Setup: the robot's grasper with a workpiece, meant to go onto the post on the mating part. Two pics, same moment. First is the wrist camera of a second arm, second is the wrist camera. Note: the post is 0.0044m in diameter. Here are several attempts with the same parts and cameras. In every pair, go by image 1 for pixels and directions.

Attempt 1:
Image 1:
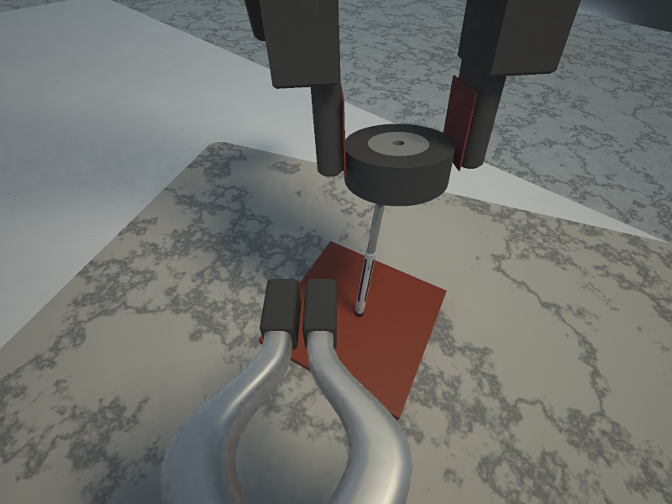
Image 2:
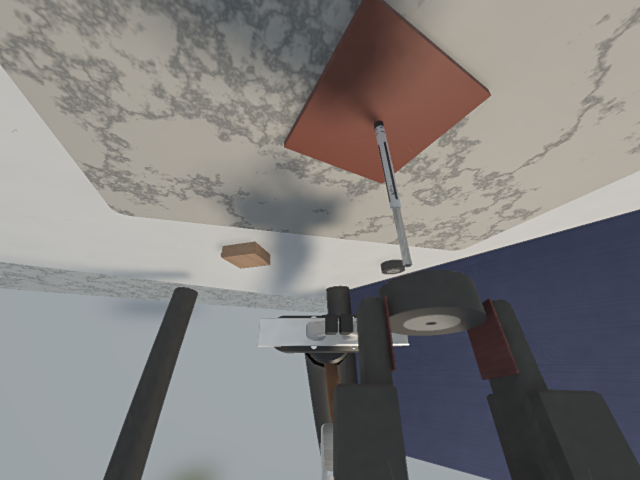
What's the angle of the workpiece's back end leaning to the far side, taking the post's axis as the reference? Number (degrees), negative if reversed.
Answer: 8.9

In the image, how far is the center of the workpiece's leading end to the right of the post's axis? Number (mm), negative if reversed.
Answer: 4.2
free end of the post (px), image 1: (380, 203)
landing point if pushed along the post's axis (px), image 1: (390, 201)
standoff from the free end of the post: 12.3 mm

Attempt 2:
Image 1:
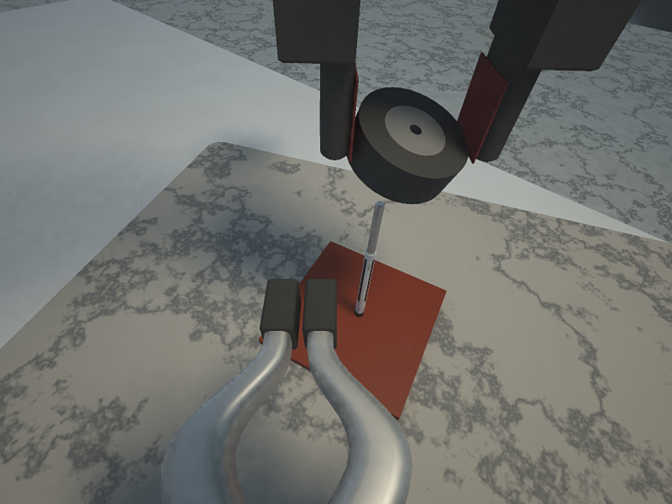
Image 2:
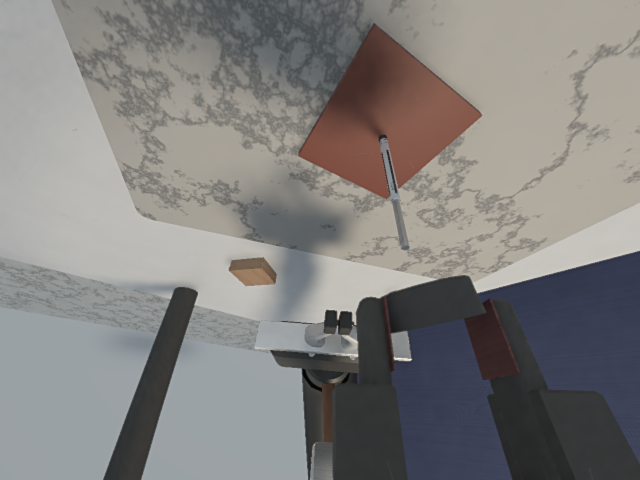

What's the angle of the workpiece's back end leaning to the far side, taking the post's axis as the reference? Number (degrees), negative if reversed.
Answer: -8.6

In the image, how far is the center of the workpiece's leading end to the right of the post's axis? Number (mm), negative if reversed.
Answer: 2.9
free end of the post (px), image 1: (380, 203)
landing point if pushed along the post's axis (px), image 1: (387, 203)
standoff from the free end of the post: 22.6 mm

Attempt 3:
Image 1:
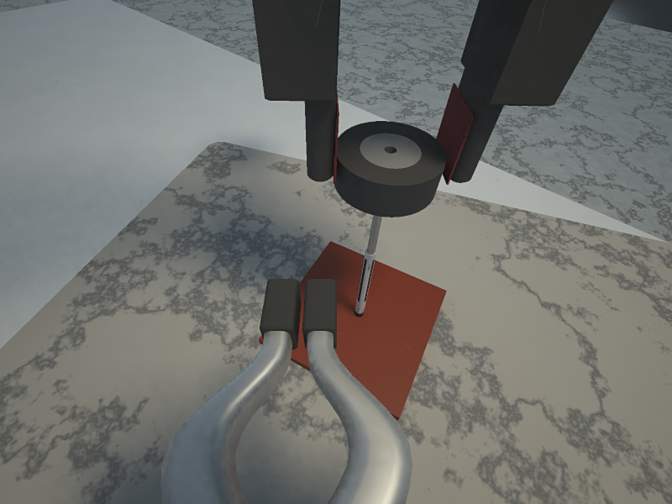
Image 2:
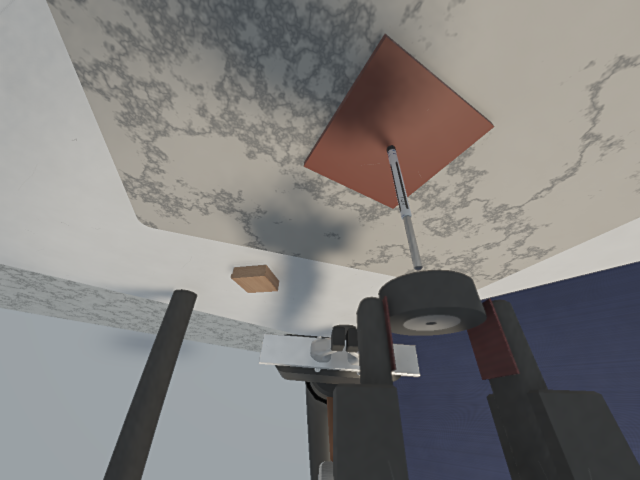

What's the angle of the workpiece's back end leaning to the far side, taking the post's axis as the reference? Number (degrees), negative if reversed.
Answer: 0.0

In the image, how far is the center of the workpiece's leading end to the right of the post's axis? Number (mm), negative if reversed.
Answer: 0.0
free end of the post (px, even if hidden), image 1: (380, 203)
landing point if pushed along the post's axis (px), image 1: (380, 203)
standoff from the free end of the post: 11.3 mm
